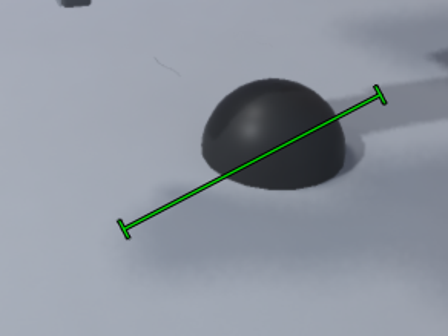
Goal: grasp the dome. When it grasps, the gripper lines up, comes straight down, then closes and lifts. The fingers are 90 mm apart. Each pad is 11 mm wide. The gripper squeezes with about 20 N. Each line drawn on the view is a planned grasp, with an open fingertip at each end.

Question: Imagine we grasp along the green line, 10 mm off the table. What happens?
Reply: It slips out of the fingers as they lift.
